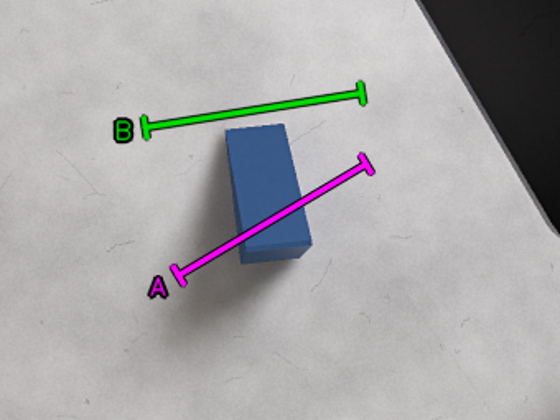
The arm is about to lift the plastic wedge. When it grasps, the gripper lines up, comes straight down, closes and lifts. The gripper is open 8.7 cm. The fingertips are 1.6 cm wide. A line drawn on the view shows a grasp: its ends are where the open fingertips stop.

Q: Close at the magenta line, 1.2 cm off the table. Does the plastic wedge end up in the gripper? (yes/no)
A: yes
